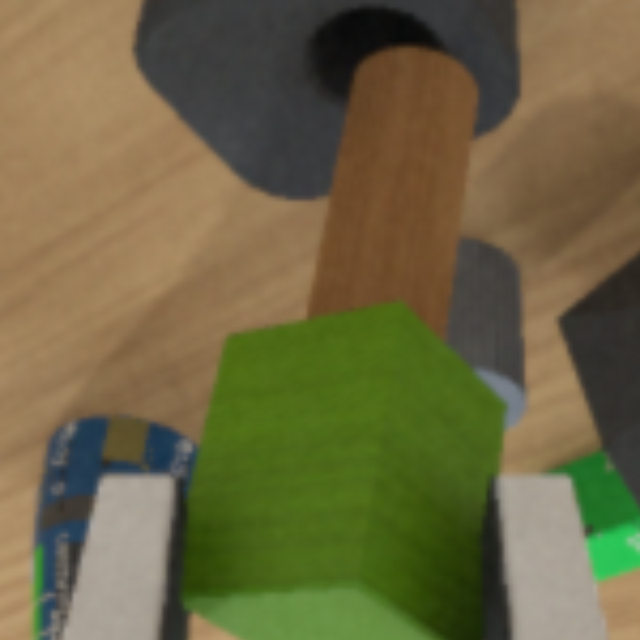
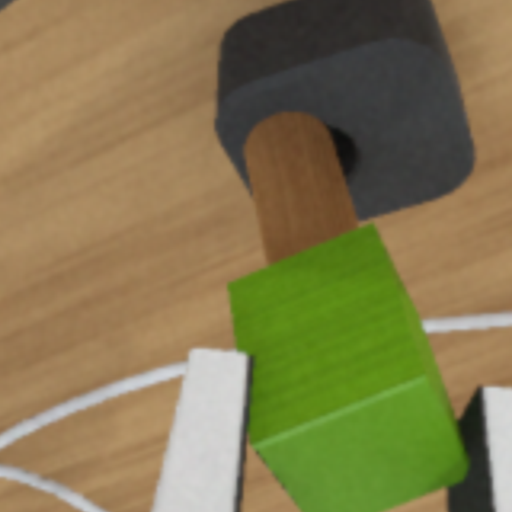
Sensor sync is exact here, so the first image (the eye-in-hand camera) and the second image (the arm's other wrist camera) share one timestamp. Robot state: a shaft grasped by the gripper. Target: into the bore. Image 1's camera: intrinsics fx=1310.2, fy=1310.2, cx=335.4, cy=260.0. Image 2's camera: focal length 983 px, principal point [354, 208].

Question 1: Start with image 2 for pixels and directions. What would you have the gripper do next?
Swing the shaft's rear end 8° to the left and 5° away from the viewer, pivoting on its tip. Shift the shaft 0.0042 m to the right and 0.0040 m away from the viewer. Then push it straight in.
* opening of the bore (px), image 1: [374, 62]
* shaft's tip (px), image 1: [415, 90]
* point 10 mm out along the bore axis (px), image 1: [371, 121]
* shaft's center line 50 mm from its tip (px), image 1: [350, 471]
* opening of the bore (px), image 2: [313, 160]
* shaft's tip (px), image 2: [288, 148]
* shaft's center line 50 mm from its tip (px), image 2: [343, 362]
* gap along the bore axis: 0.0014 m
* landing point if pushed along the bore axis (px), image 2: [288, 143]
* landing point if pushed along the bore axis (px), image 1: [415, 82]
